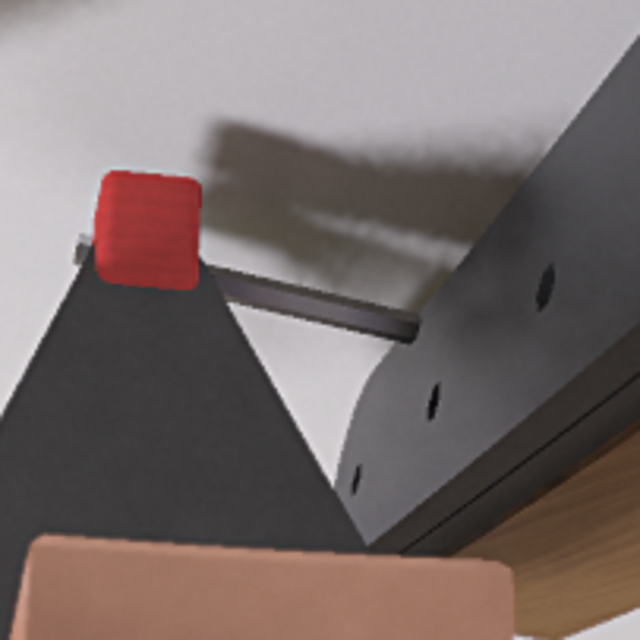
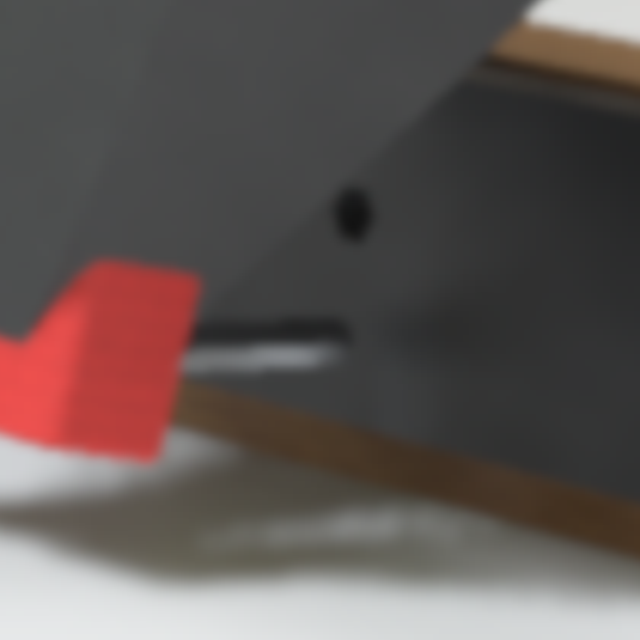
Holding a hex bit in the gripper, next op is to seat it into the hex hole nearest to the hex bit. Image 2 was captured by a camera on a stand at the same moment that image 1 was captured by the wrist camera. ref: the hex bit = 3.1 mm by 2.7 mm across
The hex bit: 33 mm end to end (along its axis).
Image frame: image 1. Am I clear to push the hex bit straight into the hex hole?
Not yet. Move the hex bit 6.2 mm toward the bottom of the picture and 4.8 mm nearer to the camera. Then guide it straight in.
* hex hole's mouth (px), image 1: (433, 402)
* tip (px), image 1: (416, 329)
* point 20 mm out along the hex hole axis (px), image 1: (221, 352)
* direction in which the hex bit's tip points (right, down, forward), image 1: [0.97, 0.24, 0.08]
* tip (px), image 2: (339, 339)
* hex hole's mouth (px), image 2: (353, 214)
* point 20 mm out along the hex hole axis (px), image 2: (100, 220)
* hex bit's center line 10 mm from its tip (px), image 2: (215, 345)
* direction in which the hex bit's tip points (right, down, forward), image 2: [0.56, -0.02, 0.83]
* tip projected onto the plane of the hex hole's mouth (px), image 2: (364, 337)
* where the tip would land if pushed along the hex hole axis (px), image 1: (437, 335)
